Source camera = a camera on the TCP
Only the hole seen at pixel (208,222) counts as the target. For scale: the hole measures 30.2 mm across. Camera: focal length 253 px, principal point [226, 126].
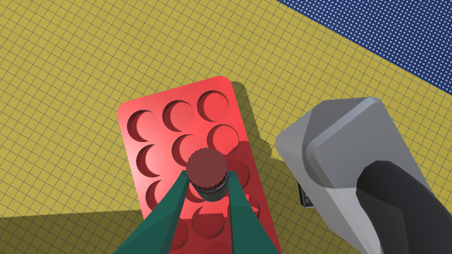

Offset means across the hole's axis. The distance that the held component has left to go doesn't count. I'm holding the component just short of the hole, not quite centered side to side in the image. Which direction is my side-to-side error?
Rightward.
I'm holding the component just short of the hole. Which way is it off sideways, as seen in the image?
Right.
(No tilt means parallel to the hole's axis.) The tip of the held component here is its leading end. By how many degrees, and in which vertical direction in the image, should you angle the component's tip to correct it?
19° up
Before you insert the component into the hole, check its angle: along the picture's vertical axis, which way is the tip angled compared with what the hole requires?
Down
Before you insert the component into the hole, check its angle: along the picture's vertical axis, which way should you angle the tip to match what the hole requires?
Up
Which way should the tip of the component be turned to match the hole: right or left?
Left
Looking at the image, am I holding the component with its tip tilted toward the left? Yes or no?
No
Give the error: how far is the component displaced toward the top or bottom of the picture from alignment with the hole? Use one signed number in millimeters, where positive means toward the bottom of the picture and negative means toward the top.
-32.8 mm
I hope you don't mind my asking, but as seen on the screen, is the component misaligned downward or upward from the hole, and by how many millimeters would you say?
Upward, 32.8 mm
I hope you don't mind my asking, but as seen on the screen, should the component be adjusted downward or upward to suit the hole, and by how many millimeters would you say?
Downward, 32.8 mm
